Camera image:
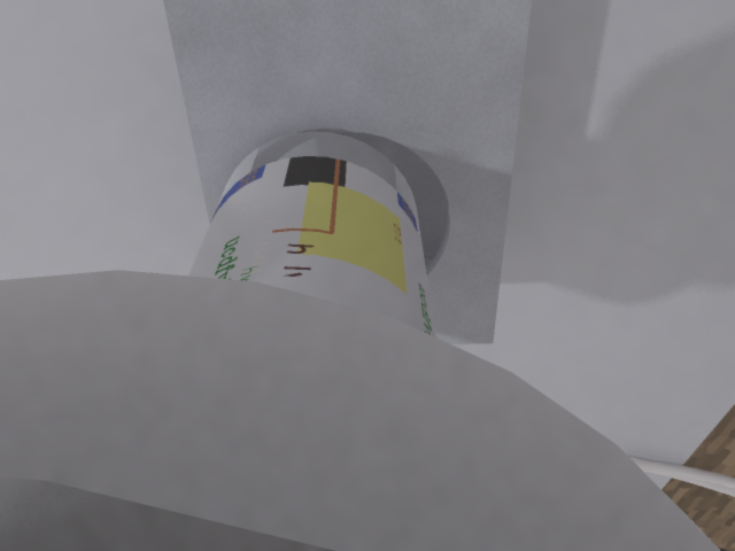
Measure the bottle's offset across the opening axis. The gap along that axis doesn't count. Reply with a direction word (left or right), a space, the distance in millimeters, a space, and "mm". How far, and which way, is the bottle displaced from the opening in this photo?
left 9.3 mm
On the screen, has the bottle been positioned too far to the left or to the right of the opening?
It has been positioned too far to the left.
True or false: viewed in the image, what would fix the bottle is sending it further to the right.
True
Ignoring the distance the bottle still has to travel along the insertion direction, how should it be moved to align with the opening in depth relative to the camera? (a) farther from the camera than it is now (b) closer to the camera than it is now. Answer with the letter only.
a
